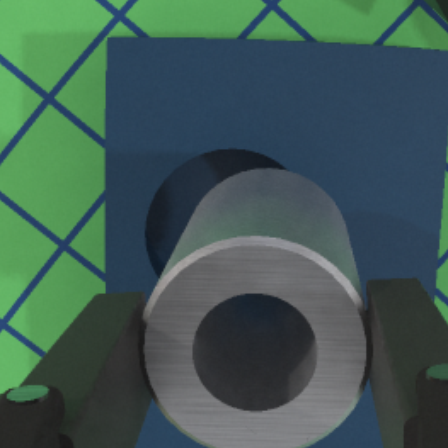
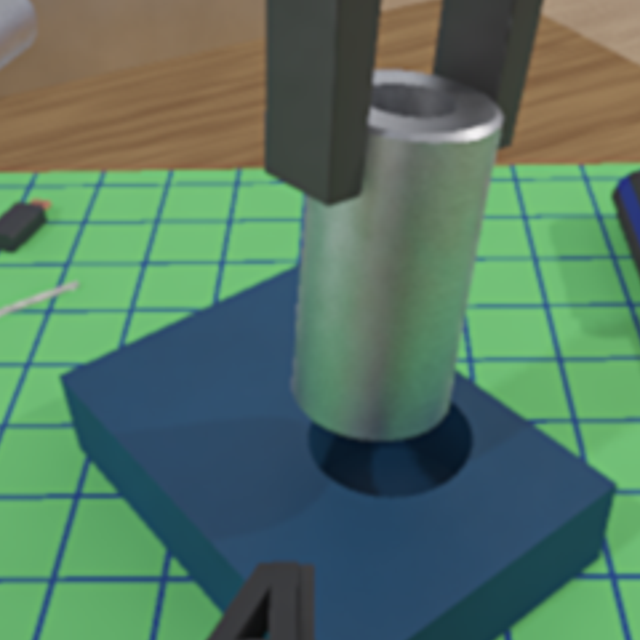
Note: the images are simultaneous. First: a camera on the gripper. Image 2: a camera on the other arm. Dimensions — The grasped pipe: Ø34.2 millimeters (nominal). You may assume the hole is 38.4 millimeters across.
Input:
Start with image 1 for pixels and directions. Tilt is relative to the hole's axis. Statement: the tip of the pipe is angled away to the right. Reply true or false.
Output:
true
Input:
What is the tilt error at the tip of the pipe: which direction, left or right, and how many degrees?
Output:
Right, 8.7°
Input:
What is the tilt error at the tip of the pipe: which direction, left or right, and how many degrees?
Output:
Right, 8.7°
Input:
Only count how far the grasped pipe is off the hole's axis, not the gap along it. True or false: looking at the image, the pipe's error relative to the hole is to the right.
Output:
True
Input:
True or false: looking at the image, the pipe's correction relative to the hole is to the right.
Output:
False
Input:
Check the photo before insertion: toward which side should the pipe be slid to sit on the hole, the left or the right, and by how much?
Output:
The left, 6.1 mm
